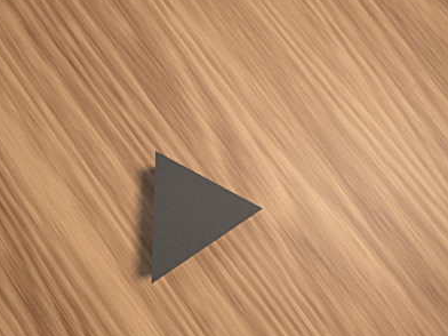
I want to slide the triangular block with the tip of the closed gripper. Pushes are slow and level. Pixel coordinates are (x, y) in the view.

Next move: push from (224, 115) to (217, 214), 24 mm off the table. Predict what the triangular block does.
It slides, and turns clockwise by about 25° (seen from above).
